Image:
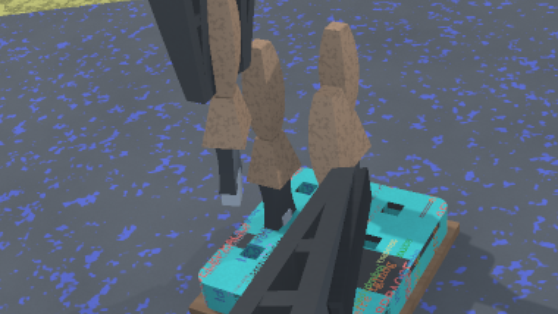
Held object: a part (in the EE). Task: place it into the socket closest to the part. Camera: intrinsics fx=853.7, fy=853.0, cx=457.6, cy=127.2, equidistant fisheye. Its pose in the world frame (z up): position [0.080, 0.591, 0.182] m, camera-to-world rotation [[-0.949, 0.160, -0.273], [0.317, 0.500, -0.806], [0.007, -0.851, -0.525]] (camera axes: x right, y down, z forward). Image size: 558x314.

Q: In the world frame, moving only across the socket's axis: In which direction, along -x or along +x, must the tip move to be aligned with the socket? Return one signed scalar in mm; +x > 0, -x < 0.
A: -3.2
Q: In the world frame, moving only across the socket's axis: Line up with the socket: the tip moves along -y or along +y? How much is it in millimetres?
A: 2.8 mm +y
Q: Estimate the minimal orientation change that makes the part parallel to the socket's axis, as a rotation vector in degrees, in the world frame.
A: [7, 4, 0]
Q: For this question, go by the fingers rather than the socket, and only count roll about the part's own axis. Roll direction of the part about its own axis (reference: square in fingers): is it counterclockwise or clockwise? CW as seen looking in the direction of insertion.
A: counterclockwise
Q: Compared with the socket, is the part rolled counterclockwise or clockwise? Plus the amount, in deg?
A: Can't tell exactly from this view: somewhere between 0° and 32° counterclockwise. A closer look or another angle would help.
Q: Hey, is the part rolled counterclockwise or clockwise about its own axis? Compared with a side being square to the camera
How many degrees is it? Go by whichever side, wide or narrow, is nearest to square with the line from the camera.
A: Hard to tell from this view: probably between 36° clockwise and 4° clockwise. A closer look or another angle would help.
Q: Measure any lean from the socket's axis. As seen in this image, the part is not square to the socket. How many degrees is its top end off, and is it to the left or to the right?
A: 4 degrees, to the right
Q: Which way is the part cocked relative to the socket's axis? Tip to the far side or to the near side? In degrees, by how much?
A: 7° to the far side
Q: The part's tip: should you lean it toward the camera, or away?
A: toward
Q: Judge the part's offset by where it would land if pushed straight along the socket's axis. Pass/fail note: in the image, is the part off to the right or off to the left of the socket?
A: Off to the left
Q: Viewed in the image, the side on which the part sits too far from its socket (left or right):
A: Left
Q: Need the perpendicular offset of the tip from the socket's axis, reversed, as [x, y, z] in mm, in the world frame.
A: [-3.2, 2.8, 0.0]
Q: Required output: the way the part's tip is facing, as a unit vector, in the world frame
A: [0.06, -0.13, -0.99]
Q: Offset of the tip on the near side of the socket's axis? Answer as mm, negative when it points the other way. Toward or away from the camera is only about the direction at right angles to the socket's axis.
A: -2.7
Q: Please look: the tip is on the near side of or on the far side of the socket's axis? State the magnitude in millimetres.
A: 2.7 mm to the far side
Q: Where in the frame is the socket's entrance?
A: (252, 251)
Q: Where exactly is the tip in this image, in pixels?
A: (232, 199)
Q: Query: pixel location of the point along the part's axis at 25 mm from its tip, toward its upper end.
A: (227, 134)
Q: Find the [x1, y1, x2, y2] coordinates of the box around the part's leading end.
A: [222, 193, 242, 206]
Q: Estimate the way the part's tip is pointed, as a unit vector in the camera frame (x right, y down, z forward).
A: [-0.11, 0.79, 0.60]
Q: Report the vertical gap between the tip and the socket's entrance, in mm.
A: 18.7
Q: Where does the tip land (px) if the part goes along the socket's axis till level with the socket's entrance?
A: (241, 248)
